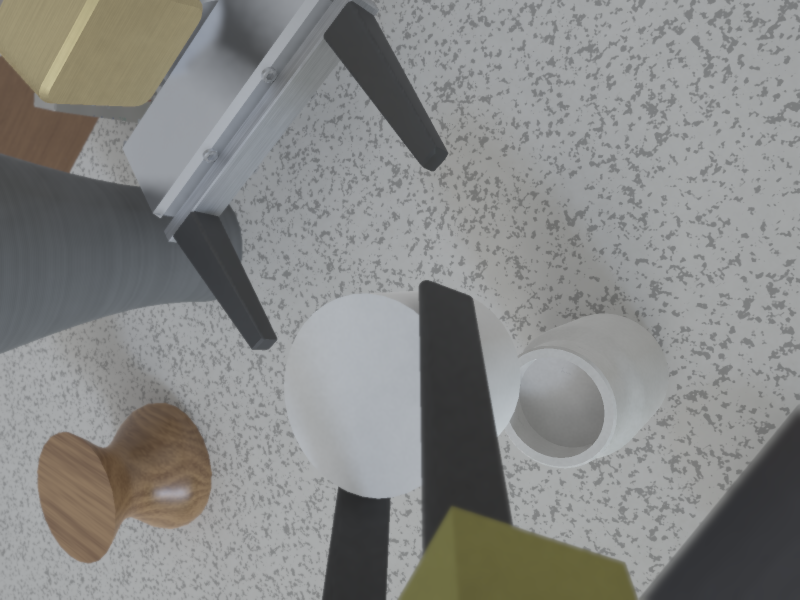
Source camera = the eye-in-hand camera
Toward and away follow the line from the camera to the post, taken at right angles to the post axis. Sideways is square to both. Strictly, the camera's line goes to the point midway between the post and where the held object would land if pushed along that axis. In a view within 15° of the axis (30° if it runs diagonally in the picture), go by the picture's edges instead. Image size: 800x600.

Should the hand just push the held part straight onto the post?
Not yet. Tilt the held part's rear end 5 degrees away from the camera, pivoting on its leading end. Shift the held part 19.2 mm down in the image and 4.2 mm towards the camera. Then guide it straight on.
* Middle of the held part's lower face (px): (440, 372)
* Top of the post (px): (552, 407)
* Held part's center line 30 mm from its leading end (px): (370, 394)
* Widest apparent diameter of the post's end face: 124 px
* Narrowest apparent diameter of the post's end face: 109 px
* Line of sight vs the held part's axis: 27 degrees
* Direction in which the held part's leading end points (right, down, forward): [0.49, -0.03, 0.87]
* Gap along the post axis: 34.8 mm
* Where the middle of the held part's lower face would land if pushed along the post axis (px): (504, 348)
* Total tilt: 5 degrees
